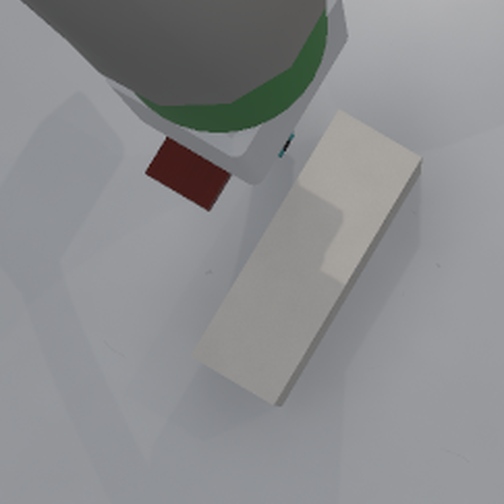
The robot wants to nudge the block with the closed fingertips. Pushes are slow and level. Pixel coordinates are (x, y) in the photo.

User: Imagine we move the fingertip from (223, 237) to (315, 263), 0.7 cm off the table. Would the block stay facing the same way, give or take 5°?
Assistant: Yes
